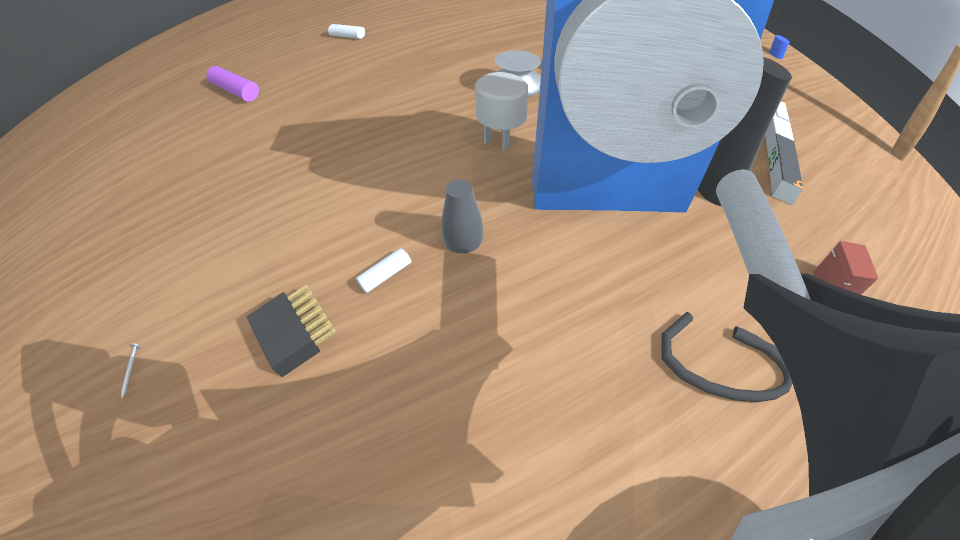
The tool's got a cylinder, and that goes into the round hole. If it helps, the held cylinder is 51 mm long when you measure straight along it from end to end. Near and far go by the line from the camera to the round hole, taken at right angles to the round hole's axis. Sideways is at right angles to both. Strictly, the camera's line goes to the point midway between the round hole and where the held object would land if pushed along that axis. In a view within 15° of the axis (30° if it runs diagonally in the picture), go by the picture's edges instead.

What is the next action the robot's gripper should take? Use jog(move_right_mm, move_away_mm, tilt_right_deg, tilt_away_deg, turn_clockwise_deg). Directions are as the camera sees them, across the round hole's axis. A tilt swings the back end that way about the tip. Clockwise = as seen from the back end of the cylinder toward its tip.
jog(0.9, -0.6, 0, 0, 0)
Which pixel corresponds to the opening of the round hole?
[696, 107]
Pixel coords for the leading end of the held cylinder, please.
[736, 185]
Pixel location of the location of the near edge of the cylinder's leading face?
[729, 173]
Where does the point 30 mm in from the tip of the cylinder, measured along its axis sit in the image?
[768, 259]
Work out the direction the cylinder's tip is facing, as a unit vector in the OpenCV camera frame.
[0.00, -0.83, 0.56]
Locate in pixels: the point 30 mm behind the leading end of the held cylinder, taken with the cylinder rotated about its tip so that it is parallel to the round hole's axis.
[768, 259]
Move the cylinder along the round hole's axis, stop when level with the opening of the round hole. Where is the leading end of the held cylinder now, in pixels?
[695, 109]
